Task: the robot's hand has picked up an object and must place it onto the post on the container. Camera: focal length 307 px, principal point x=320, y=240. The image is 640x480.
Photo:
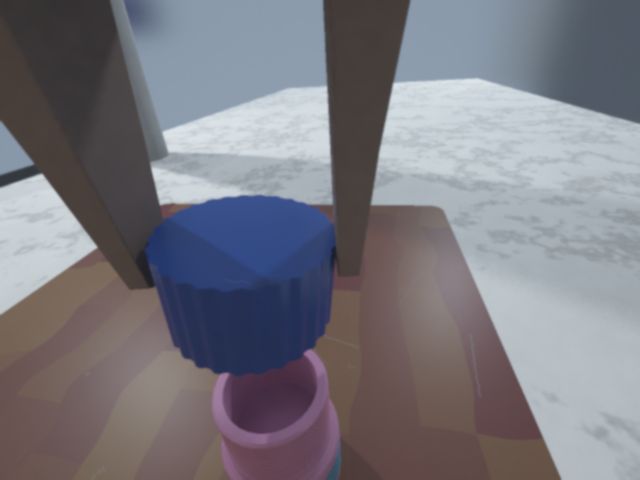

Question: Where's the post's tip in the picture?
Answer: x=270, y=384

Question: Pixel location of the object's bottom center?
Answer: x=253, y=306

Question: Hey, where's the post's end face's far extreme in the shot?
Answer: x=261, y=343

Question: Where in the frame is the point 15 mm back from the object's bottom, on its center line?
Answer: x=249, y=255

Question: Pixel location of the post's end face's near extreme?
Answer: x=283, y=439

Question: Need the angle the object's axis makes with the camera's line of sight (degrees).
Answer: 47

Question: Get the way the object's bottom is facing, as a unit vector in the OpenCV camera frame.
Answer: [-0.05, 0.85, 0.52]

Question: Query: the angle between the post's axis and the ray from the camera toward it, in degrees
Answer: 36

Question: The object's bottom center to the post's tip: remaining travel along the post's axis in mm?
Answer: 24 mm

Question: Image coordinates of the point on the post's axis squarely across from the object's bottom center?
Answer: x=255, y=319

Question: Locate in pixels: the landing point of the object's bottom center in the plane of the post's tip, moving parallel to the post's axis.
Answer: x=268, y=370

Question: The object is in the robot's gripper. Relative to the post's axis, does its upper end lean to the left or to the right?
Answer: right

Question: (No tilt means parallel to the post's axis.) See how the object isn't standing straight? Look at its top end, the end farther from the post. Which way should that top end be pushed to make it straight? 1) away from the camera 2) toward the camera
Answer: 1

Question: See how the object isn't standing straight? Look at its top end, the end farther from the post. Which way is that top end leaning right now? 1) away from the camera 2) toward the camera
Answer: 2

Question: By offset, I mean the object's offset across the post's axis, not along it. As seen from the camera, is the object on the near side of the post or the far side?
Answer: far
